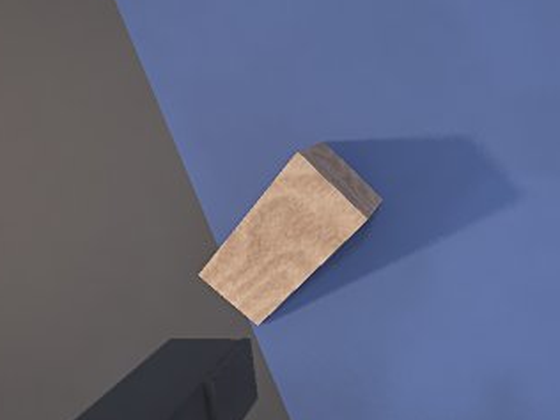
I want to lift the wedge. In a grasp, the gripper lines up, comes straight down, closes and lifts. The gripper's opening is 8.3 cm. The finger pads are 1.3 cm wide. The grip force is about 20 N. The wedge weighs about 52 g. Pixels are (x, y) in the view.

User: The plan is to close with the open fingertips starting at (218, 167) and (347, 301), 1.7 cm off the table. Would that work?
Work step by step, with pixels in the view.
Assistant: Way in: clear.
The fingers overlap it by 1.3 cm from their tips.
Width at the pads: 3.8 cm
Once gripped, the pads press on it head-on.
Weight: about 52 g
Center of mass: (299, 225), 0.9 cm horizontally from the middle of where it's gripped
The pads can hold that.
Answer: Yes
